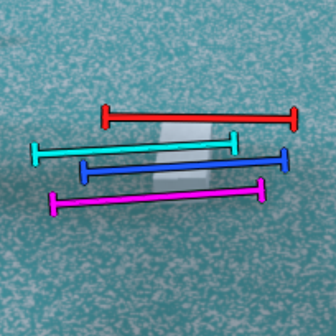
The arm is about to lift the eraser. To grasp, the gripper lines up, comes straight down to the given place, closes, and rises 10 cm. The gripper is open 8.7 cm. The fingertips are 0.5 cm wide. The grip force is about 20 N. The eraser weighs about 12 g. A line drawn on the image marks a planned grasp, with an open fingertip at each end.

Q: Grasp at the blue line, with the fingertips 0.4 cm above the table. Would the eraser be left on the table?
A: No.
